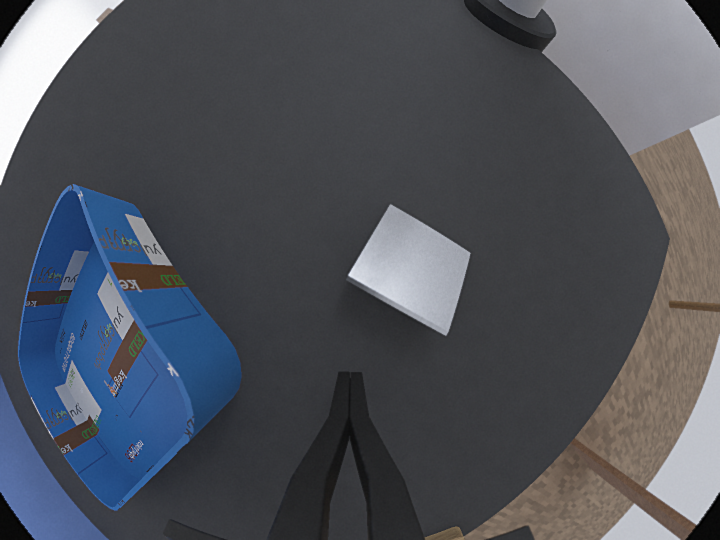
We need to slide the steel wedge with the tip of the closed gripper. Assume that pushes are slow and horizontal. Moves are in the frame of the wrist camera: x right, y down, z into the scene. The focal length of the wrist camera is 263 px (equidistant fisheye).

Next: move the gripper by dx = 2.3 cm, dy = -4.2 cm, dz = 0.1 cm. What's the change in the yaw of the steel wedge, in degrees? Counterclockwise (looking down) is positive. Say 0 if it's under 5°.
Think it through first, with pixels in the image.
The push goes from [350, 384] to [402, 293].
In the image, it goes mostly up.
The center of mass is at [409, 275].
The push's line passes through the center of mass.
Pushing up, through the center of mass, slides it with almost no turn.
Answer: 0

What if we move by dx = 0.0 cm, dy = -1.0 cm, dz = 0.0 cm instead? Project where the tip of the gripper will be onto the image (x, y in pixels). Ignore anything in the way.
[350, 364]

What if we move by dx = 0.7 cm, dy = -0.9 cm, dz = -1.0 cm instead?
[366, 374]

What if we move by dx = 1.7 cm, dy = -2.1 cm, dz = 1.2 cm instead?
[386, 333]

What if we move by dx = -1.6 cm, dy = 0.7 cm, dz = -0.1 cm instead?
[316, 397]
